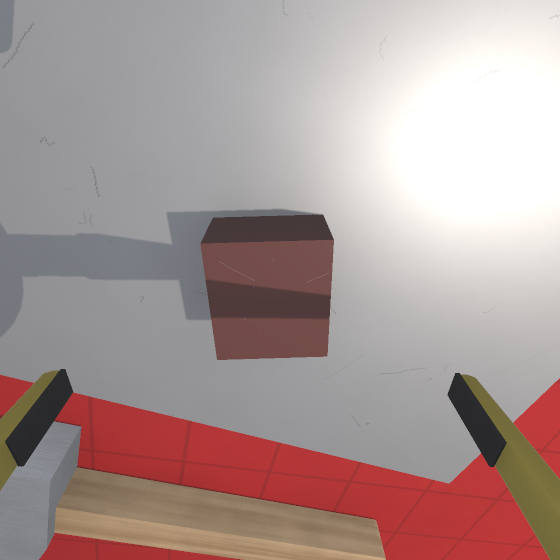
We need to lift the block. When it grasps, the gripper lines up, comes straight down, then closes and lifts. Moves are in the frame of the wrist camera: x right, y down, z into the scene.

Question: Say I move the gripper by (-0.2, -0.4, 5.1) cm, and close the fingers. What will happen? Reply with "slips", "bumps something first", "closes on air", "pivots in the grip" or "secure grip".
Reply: secure grip
